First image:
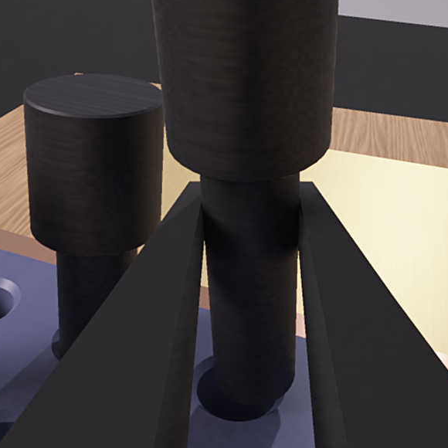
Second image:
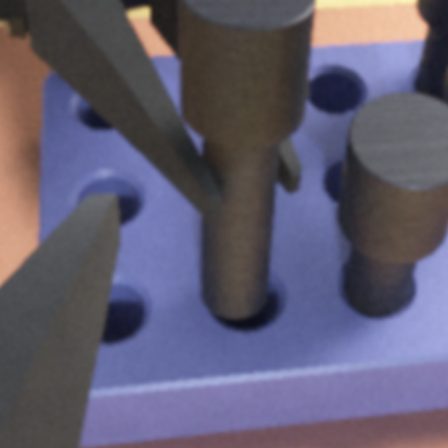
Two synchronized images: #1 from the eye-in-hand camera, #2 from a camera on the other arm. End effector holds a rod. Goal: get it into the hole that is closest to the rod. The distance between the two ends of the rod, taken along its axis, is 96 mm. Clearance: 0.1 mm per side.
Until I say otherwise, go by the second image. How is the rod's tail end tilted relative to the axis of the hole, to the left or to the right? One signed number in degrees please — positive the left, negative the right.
-1

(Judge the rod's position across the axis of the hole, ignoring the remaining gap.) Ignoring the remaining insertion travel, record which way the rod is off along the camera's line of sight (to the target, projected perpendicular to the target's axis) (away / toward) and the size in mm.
Toward, 1.7 mm

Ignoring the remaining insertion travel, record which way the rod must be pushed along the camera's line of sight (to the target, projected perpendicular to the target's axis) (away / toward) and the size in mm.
Away, 1.7 mm

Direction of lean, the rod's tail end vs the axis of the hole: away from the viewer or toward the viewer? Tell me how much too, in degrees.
11° away
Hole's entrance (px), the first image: (237, 384)
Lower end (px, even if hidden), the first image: (254, 373)
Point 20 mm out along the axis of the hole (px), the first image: (244, 315)
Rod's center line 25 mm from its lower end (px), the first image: (252, 296)
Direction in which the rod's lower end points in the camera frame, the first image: [0.02, 0.85, 0.53]
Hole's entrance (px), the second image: (246, 296)
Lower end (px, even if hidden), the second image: (233, 294)
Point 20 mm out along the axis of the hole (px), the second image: (247, 257)
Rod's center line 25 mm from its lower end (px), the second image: (236, 230)
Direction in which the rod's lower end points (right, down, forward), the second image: [-0.07, 0.77, 0.64]
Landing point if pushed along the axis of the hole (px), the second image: (233, 301)
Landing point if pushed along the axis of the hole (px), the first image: (253, 385)

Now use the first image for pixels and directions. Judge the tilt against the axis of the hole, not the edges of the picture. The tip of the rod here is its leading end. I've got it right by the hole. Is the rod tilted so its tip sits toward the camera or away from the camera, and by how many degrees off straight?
Tip away from the camera, 10°

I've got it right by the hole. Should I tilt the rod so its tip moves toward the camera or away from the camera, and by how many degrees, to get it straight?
Tip toward the camera, 10°
